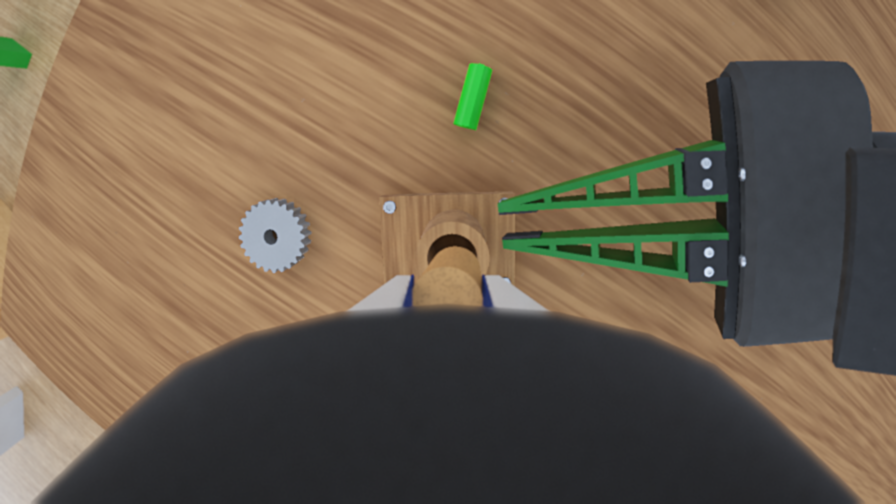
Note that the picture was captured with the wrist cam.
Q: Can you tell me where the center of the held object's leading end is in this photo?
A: (455, 271)
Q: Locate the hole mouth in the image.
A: (452, 258)
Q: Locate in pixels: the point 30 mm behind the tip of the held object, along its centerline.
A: (448, 293)
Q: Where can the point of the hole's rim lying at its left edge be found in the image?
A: (426, 258)
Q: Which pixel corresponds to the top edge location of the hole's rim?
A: (452, 233)
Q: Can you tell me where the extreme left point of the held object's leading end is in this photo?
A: (430, 270)
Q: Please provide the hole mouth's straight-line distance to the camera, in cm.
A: 19.4 cm
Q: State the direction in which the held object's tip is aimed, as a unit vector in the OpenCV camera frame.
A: [0.09, -0.20, 0.98]
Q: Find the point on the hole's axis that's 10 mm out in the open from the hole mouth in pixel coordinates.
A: (451, 264)
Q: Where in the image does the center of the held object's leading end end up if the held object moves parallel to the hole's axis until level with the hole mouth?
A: (455, 260)
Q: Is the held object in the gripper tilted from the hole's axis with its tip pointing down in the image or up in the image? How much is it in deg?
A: down, 1 degree
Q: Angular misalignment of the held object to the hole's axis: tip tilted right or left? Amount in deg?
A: right, 3 degrees
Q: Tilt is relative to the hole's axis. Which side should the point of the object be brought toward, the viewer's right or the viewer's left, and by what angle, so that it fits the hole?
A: The viewer's left, 3°
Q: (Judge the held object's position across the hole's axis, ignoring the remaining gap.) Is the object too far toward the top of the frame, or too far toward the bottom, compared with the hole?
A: Too far toward the bottom
